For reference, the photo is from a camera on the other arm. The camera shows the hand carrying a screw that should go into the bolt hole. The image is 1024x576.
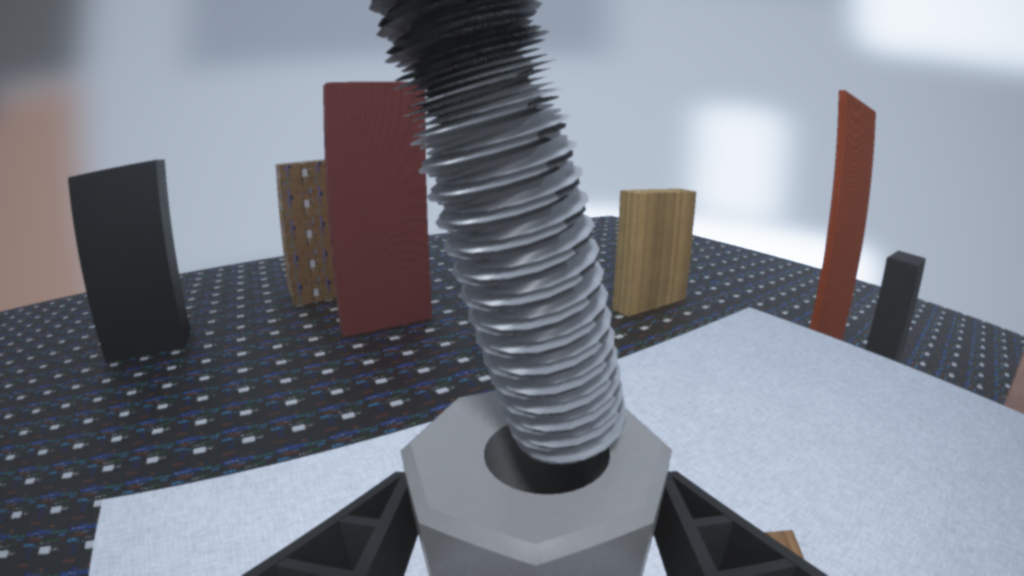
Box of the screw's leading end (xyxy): [518, 388, 622, 463]
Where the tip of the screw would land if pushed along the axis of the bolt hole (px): (569, 435)
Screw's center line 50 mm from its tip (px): (487, 119)
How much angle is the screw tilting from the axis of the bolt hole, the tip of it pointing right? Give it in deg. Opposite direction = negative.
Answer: 12.6
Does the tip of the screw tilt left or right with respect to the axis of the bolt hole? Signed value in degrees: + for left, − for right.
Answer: -12.6
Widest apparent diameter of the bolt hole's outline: 126 px
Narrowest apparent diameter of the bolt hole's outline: 78 px
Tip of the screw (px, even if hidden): (569, 423)
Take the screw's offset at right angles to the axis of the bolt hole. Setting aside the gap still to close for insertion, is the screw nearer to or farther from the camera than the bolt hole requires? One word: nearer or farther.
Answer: farther
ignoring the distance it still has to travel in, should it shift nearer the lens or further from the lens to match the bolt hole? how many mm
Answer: nearer the lens, 5 mm
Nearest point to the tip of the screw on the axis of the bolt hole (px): (547, 439)
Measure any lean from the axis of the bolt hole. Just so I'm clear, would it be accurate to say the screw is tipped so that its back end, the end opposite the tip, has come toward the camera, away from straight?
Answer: Yes
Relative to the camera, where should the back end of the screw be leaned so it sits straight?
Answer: Away from the camera
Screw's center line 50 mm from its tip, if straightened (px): (575, 107)
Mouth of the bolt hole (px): (547, 451)
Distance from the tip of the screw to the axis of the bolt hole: 6 mm
